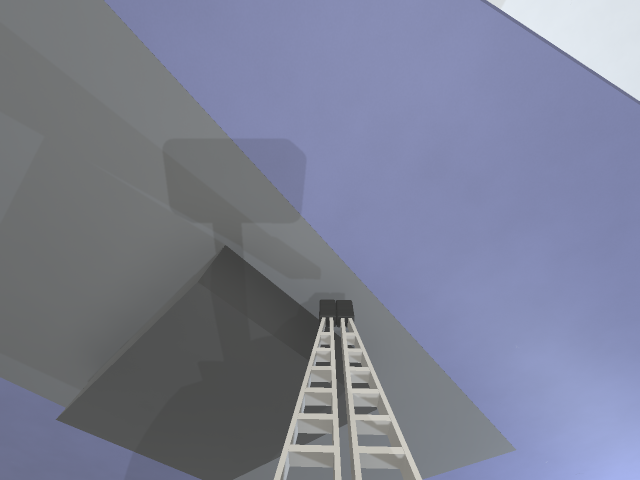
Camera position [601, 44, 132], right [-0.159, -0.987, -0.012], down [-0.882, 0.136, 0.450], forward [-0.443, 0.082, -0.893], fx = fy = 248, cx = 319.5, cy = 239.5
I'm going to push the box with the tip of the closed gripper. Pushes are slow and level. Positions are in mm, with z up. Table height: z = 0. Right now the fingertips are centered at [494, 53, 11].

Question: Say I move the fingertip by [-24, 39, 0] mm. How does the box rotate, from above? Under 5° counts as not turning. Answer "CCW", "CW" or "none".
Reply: none

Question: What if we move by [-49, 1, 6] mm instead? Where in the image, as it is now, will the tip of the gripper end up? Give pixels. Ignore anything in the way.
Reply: [344, 365]
